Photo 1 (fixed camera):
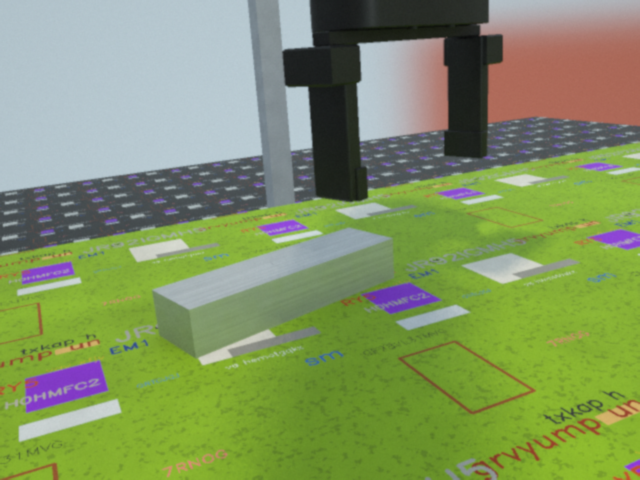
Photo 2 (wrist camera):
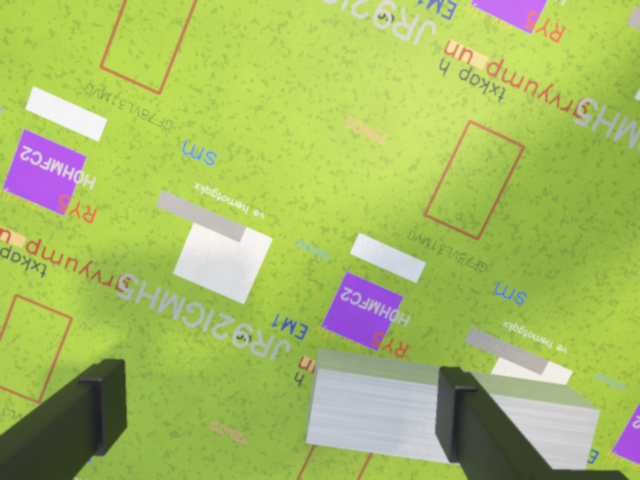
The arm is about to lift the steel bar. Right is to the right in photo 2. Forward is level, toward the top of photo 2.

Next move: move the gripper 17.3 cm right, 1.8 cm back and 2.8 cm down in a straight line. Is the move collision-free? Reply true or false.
true
